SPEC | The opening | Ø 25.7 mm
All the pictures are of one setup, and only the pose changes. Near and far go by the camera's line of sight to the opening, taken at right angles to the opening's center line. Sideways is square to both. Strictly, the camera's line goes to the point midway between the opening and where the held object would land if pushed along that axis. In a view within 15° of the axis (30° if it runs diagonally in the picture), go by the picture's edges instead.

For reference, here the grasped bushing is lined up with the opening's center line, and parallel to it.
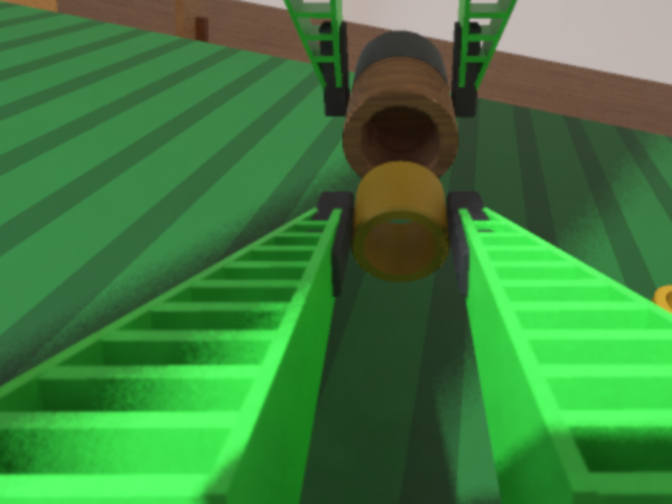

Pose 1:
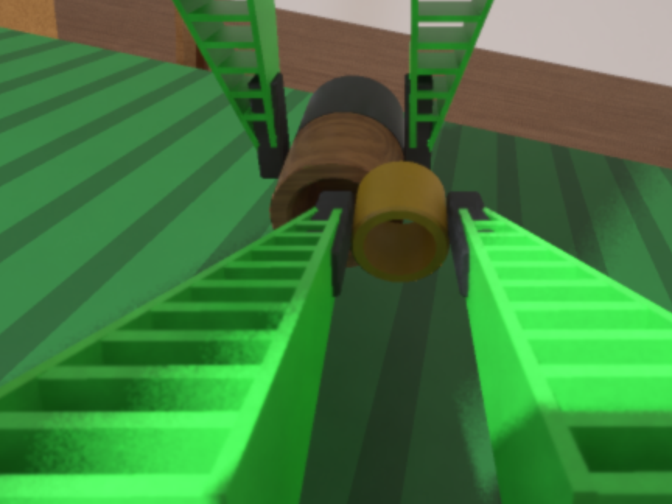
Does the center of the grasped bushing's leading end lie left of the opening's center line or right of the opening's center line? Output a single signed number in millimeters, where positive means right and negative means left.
17.1
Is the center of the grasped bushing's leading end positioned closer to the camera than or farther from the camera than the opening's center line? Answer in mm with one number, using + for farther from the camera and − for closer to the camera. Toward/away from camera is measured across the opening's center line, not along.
-9.9
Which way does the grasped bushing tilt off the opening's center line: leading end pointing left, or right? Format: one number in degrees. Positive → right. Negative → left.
1
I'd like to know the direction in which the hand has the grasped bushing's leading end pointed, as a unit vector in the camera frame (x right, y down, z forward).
[0.01, -0.49, 0.87]
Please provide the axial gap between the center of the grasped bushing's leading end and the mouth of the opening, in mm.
1.0 mm

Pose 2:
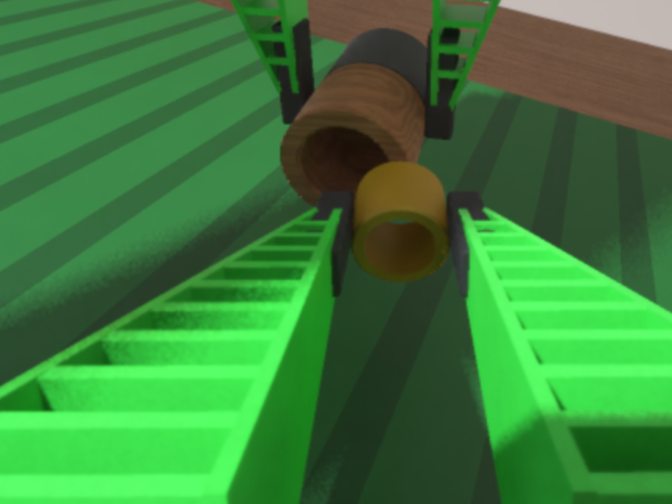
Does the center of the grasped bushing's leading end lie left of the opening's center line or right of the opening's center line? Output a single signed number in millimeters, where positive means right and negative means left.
17.2
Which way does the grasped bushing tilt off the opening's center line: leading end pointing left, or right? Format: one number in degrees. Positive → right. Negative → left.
-9
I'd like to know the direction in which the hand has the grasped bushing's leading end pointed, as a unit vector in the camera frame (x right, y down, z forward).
[-0.01, -0.49, 0.87]
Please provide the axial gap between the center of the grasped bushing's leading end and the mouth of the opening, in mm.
3.5 mm

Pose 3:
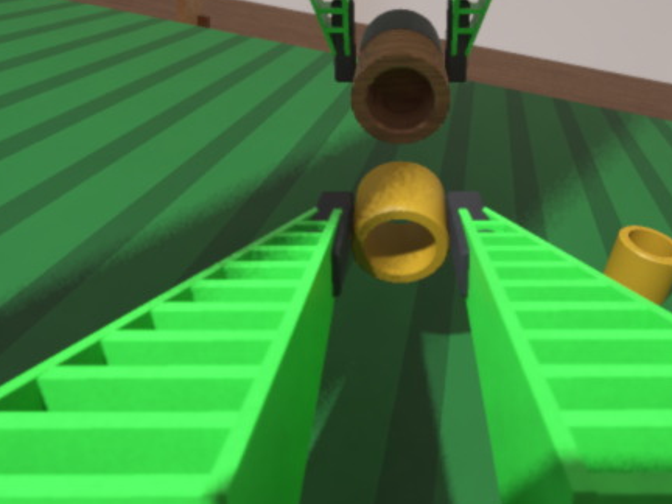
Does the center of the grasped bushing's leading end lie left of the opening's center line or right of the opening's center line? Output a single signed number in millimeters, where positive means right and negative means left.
0.0
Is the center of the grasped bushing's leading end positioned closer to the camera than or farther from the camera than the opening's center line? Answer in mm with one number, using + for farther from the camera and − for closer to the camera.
0.0
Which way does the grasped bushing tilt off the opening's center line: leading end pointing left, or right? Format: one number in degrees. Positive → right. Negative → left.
0
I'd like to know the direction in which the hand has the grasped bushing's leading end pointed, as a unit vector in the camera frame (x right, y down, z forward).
[0.00, -0.49, 0.87]
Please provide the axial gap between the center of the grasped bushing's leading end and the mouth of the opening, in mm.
61.3 mm

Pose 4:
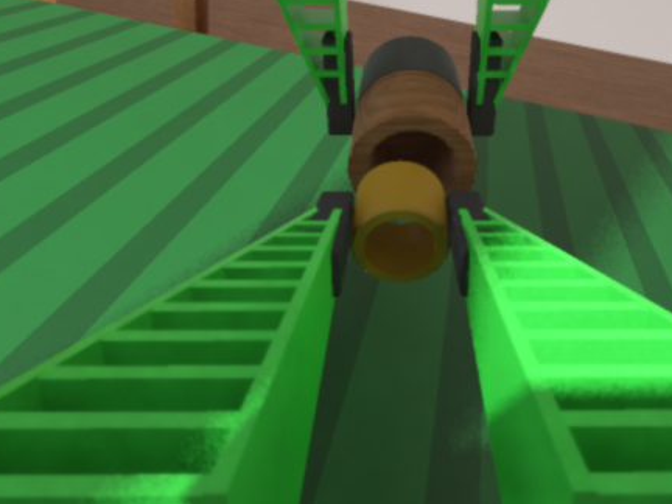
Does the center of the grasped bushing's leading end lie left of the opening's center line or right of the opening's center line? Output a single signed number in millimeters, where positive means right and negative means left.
-3.4
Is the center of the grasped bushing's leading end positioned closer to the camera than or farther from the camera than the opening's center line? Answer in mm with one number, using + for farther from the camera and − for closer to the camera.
0.7
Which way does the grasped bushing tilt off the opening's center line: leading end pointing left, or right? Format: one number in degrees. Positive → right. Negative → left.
0
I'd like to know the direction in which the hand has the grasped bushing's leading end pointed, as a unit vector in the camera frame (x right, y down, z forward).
[-0.01, -0.49, 0.87]
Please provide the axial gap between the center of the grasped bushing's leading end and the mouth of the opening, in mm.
11.7 mm

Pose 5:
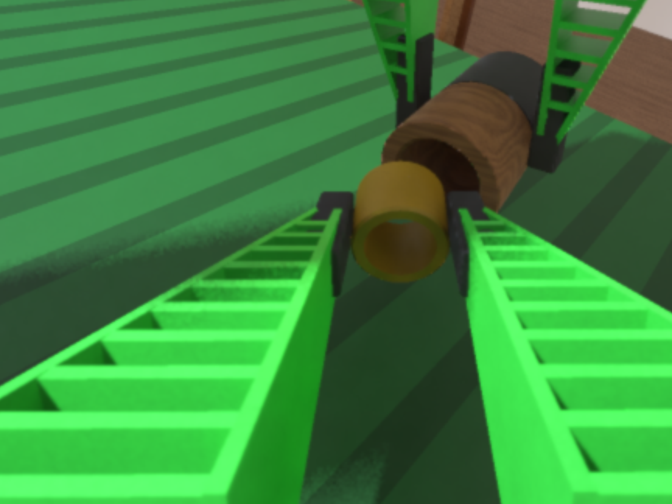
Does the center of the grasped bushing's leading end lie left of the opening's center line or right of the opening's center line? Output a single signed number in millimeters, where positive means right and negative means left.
-4.1
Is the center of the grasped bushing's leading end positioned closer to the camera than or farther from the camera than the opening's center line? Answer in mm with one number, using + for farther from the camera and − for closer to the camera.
2.9
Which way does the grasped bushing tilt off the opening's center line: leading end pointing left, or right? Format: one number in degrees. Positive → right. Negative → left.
-24
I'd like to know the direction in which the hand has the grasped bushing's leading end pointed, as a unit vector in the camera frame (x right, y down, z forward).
[-0.01, -0.49, 0.87]
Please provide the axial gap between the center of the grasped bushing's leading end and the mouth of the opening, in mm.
11.6 mm

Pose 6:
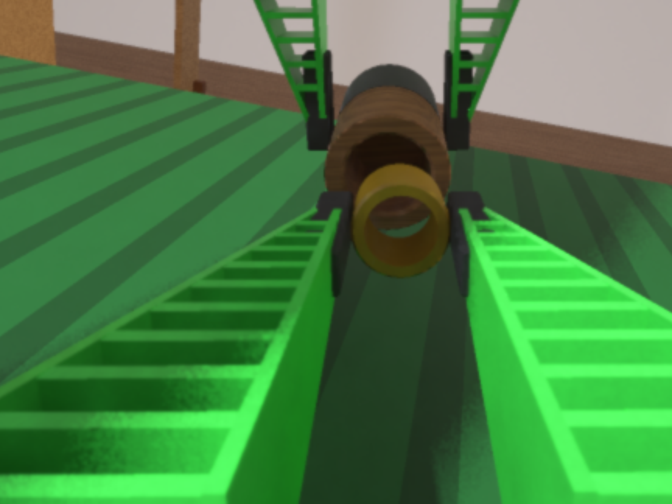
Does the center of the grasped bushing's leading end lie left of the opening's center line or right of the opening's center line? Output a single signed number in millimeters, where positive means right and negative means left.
3.4
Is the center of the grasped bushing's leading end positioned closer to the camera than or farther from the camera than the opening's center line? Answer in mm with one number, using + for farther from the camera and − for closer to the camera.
2.5
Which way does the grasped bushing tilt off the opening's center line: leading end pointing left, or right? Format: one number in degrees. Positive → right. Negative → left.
-1
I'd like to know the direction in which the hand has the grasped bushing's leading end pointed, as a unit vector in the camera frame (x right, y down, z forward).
[-0.03, -0.16, 0.99]
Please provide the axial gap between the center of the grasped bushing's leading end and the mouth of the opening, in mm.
13.7 mm

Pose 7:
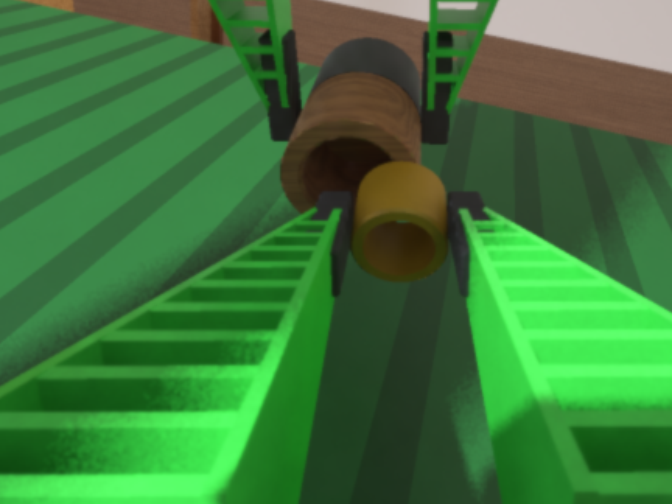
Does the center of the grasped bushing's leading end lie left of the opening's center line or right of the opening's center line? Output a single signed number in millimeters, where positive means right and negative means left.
14.5
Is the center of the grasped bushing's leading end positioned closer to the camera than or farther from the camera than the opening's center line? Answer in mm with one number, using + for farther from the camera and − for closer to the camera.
3.3
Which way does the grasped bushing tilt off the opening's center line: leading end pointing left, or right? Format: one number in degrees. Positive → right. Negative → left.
0
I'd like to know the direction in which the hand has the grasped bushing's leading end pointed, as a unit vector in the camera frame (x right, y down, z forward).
[0.03, -0.51, 0.86]
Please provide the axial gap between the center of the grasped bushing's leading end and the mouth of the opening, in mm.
0.2 mm
